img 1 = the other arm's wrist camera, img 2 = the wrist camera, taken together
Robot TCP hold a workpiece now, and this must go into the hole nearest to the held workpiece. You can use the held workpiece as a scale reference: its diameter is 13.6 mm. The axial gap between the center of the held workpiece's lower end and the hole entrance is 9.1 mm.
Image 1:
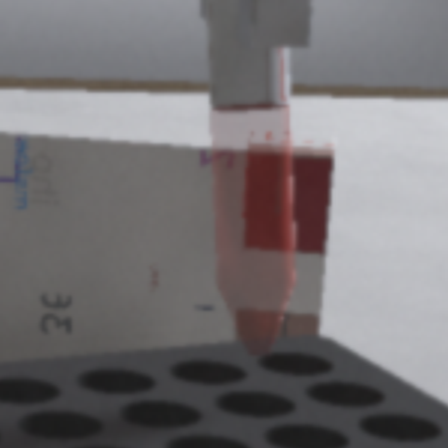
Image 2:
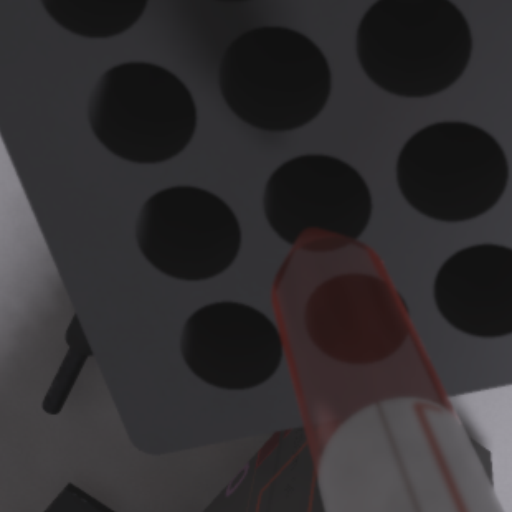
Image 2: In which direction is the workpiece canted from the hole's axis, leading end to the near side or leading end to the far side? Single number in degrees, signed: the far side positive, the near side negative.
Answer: 6
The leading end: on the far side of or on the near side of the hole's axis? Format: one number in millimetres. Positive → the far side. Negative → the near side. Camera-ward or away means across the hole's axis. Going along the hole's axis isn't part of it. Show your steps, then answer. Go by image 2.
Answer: Image 2: leading end at [311, 240], hole at [317, 203]
Image 1: leading end at [258, 354], hole at [254, 403]
Let g be the gap along the axis, d the offset away from image 2's camera, and s the offset to the right in image 2
s ≈ 0.2 mm
In image 2 it looks 4.5 mm out along the axis: 0.49 g + 0.87 d = 4.5
In image 1 it looks 8.6 mm out along the axis: 0.95 g + 0.01 d + 0.32 s = 8.6
Solving: g = 9.0 mm, d = 0.1 mm
Answer: 0.1
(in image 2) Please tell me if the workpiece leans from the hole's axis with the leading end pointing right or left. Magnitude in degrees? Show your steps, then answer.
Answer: Leading end at [311, 240]
30 mm back along its center line: [364, 383]
If it were straight, that would be at [281, 400]
The difference has a component of 78.7 px right
At about 10.13 px/mm, that's 78.7 / 10.13 = 7.8 mm
Its back end leans asin(7.8 / 30) = 15° that way, so its leading end points left
Answer: 15° left
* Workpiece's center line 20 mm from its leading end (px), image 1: [254, 238]
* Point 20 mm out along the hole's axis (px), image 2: [300, 289]
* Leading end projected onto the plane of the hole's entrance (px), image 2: [318, 204]
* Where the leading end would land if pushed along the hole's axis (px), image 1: [254, 403]
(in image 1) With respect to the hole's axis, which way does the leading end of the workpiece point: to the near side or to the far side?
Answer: Near side
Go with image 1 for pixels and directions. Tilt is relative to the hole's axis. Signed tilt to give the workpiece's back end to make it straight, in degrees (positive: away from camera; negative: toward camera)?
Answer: -15°
